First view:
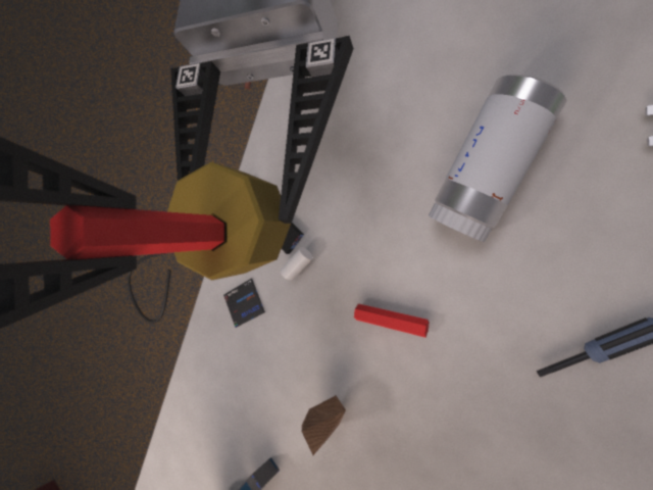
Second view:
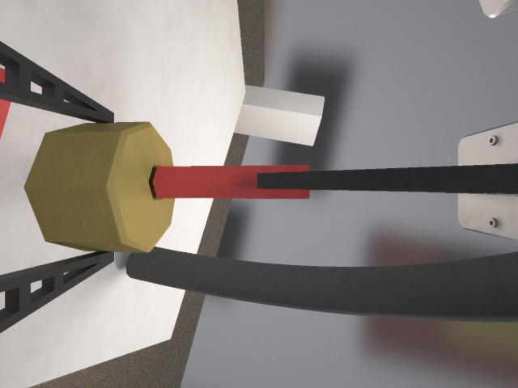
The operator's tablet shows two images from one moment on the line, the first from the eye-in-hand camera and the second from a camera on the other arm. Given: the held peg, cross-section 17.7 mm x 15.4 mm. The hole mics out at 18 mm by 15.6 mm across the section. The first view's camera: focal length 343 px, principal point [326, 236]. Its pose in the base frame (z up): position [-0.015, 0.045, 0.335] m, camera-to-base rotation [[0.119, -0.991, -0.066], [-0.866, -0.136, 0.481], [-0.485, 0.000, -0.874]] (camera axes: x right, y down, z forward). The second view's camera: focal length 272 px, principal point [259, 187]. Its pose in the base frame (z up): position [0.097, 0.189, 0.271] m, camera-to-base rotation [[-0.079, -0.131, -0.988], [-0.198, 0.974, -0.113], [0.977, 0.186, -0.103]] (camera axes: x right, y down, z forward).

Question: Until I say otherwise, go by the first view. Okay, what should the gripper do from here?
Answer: It's lined up and straight, so guide it straight in.
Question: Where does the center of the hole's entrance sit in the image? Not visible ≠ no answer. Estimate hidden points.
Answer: [213, 232]
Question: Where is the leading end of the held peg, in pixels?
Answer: [211, 232]
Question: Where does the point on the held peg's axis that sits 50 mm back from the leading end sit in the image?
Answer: [127, 232]
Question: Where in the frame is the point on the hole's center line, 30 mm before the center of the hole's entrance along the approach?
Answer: [169, 232]
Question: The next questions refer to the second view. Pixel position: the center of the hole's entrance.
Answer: [158, 182]
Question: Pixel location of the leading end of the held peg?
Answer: [160, 182]
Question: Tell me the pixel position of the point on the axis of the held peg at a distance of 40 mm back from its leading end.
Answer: [240, 182]
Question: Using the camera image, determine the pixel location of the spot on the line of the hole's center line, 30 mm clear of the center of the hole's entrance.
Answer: [218, 182]
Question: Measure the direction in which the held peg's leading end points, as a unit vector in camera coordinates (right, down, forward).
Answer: [-1.00, 0.00, 0.09]
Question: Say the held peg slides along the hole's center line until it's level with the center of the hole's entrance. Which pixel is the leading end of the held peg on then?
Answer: [158, 182]
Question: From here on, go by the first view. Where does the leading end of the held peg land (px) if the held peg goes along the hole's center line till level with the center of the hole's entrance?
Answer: [213, 232]
